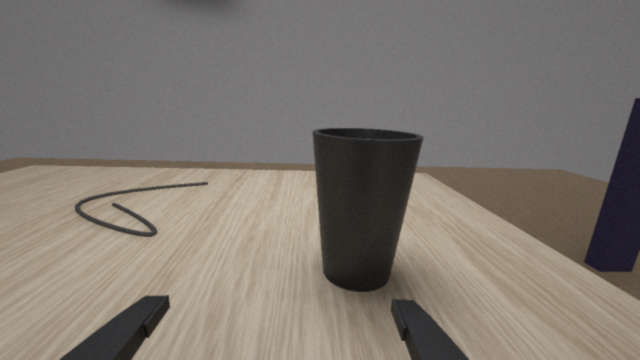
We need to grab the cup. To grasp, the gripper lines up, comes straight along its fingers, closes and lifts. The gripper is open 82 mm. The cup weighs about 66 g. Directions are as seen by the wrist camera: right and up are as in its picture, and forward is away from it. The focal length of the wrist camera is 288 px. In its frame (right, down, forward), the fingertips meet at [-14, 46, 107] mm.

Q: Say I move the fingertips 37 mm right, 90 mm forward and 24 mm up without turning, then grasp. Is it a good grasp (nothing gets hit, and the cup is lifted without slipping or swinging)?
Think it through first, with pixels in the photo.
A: Open fingertips: [292, 209] and [411, 212]
Their height above the table: 51 mm
Way in: clear.
The fingers overlap it by 23 mm from their tips.
Width at the pads: 58 mm
Once gripped, the pads press on it about 10° from head-on.
Weight: about 66 g
Center of mass: [360, 208]
The pads can hold that.
Answer: Yes.
